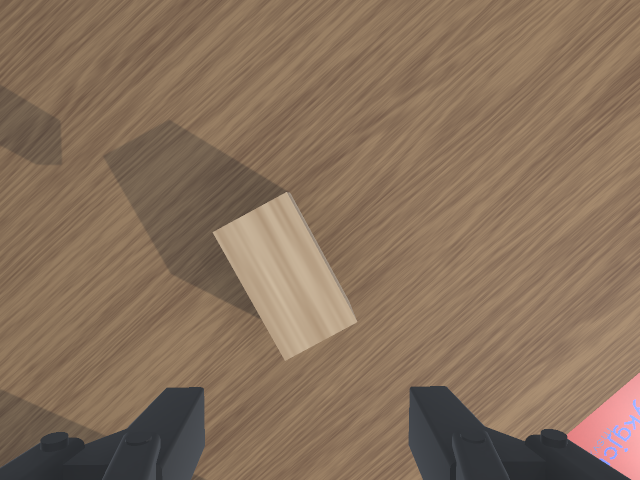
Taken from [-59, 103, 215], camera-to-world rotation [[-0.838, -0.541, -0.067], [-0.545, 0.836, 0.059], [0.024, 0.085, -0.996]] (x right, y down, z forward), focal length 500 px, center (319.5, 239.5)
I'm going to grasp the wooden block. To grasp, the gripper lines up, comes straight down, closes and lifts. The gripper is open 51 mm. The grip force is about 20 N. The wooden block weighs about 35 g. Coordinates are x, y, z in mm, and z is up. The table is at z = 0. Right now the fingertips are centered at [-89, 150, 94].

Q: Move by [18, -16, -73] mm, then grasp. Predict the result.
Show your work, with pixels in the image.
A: Open fingertips: [225, 278] and [355, 278]
Their height above the table: 21 mm
Way in: clear.
The fingers overlap it by 15 mm from their tips.
Width at the pads: 41 mm
Once gripped, the pads press on it about 5° from head-on.
Weight: about 35 g
Center of mass: [287, 270], 3 mm horizontally from the middle of where it's gripped
The pads can hold that.
Answer: It's held firmly, and lifts cleanly.

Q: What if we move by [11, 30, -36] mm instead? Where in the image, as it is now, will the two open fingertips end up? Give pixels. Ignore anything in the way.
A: [148, 426] and [306, 425]

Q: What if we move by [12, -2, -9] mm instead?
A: [177, 372] and [369, 372]

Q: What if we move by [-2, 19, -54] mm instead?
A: [213, 397] and [355, 396]

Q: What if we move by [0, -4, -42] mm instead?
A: [236, 353] and [389, 352]
